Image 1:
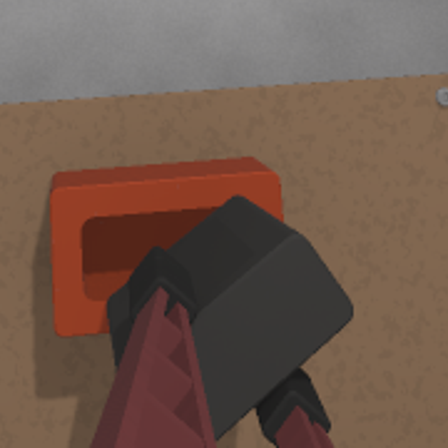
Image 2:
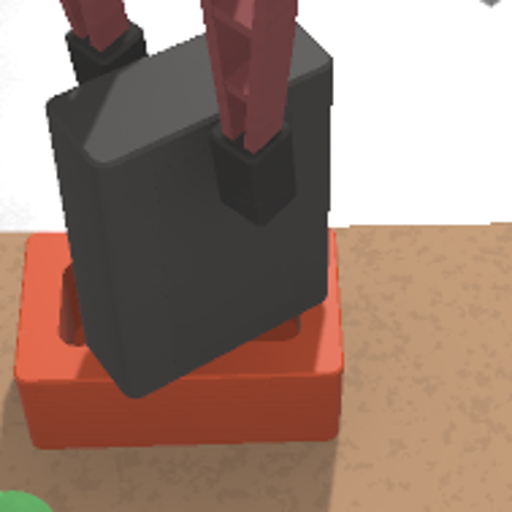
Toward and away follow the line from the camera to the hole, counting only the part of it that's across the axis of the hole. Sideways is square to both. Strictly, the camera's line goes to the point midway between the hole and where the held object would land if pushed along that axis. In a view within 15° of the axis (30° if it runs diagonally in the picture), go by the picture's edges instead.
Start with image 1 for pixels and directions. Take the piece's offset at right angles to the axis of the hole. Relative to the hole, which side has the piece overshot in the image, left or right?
Right
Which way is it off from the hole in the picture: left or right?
Right
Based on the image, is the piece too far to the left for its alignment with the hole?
No
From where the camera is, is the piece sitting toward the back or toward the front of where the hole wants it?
back
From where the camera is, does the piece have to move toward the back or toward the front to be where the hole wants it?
front
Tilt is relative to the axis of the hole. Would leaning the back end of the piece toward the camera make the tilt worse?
Yes
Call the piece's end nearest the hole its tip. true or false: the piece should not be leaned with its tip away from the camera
true
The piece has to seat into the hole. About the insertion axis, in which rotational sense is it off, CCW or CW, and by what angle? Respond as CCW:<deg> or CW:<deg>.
CCW:32
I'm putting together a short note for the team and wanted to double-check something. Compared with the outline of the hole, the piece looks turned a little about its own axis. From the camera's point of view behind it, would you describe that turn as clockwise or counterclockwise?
Counterclockwise
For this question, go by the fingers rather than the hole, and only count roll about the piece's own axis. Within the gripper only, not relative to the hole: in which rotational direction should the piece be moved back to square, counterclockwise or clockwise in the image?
Counterclockwise
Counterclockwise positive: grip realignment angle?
+15°
